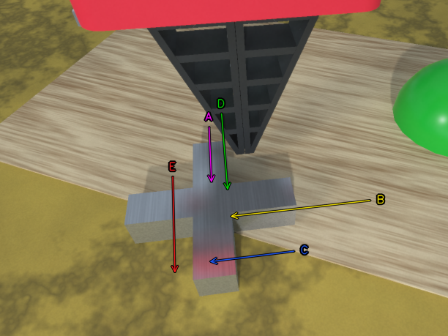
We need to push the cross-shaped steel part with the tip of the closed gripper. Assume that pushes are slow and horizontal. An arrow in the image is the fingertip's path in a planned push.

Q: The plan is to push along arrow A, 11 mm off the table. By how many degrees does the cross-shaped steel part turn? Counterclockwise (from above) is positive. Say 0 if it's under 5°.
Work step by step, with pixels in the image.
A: The push goes from (209, 126) to (211, 181).
In the image, it goes mostly down.
The center of mass is at (213, 210). Projected to the push's height, it's at (212, 206).
The push's line passes through the center of mass.
Pushing down, through the center of mass, slides it with almost no turn.
Answer: 0
